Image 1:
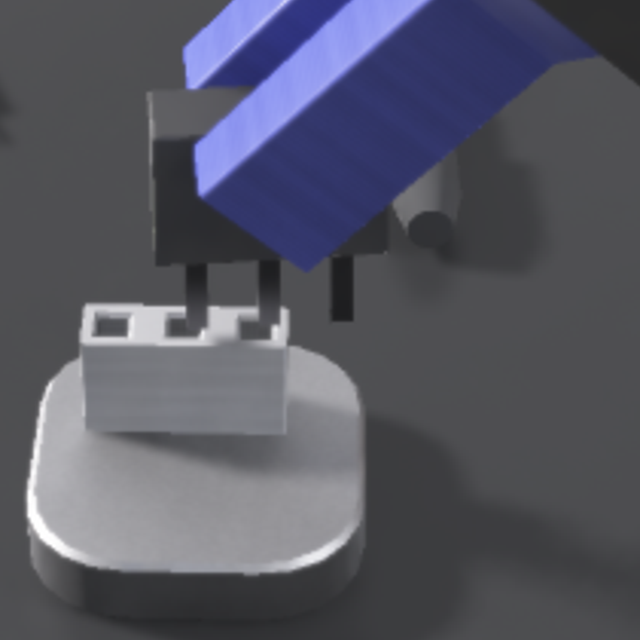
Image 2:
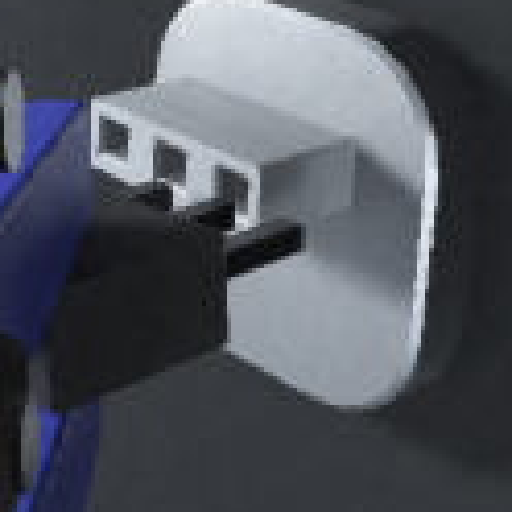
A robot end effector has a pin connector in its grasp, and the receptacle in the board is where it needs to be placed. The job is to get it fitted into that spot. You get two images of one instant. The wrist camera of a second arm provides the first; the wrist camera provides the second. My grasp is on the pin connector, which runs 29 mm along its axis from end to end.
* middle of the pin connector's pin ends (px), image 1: [269, 319]
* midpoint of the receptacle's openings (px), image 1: [184, 325]
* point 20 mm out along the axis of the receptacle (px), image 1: [182, 179]
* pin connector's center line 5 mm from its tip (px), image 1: [269, 283]
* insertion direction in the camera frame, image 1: [-0.01, 0.85, 0.52]
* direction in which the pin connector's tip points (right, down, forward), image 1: [0.00, 0.85, 0.53]
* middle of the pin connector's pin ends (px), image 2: [225, 213]
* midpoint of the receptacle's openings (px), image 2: [169, 165]
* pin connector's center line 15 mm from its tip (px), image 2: [89, 259]
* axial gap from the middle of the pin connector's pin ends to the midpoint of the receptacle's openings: 2.0 mm
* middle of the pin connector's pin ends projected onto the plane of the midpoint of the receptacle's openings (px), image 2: [241, 208]
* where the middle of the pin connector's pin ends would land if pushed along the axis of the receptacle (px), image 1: [269, 333]

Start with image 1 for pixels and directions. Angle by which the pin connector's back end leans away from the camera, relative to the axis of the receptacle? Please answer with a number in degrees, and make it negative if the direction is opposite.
-1

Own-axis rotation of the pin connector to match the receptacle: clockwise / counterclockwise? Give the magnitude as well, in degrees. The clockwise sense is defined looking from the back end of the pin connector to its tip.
clockwise, 6°

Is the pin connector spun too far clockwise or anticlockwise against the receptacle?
anticlockwise

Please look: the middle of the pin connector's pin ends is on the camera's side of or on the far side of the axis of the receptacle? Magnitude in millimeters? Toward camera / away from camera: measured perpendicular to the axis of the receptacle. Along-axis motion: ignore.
camera's side, 1.4 mm

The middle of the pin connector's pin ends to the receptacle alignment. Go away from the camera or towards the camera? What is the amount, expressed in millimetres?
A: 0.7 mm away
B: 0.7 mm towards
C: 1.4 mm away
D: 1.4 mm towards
C
